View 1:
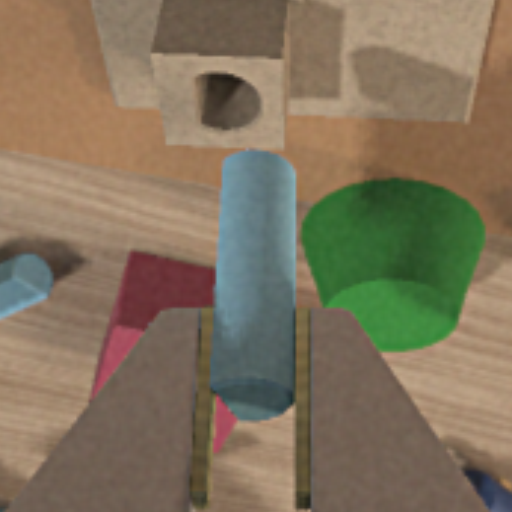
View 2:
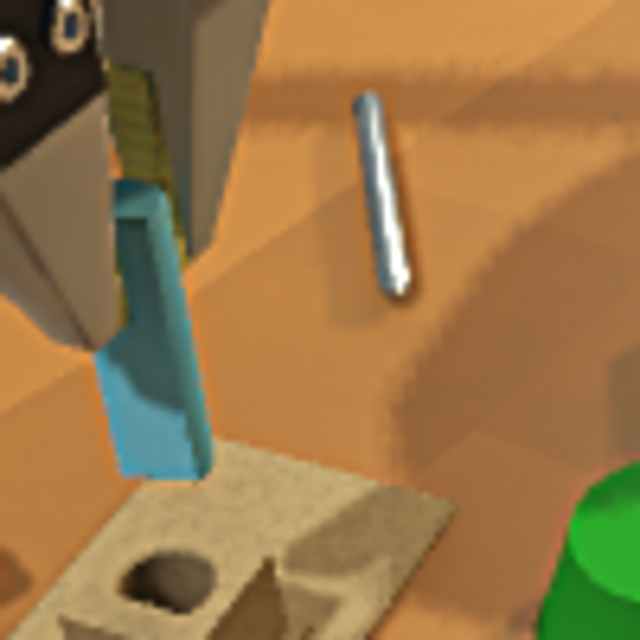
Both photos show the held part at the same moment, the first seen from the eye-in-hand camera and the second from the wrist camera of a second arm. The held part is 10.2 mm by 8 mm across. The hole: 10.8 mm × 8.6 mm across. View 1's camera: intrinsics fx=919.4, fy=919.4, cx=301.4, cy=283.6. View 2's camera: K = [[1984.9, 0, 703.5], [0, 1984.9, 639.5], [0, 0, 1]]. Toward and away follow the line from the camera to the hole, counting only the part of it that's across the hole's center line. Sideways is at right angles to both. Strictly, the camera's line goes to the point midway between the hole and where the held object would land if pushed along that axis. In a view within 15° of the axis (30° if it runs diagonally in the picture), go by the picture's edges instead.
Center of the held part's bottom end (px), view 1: (256, 173)
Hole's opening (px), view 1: (220, 104)
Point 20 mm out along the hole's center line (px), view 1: (203, 219)
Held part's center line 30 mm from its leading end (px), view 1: (248, 382)
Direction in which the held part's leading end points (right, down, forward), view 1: [0.00, -0.83, 0.55]
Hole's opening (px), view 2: (165, 583)
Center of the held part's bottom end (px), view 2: (168, 465)
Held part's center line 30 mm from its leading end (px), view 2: (117, 225)
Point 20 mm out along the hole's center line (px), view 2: (123, 446)
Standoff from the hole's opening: 12 mm
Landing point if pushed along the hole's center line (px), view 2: (191, 547)
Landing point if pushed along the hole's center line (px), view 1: (264, 104)
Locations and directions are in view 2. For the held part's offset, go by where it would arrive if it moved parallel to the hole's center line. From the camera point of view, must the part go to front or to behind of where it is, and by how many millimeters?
To front, 5 mm
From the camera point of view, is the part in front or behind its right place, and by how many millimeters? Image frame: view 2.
Behind, 5 mm
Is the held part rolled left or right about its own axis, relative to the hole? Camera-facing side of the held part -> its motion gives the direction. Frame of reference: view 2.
Right
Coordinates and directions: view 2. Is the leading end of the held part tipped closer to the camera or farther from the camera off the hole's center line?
Closer
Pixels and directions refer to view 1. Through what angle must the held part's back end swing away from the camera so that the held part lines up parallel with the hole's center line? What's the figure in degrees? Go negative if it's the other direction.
0
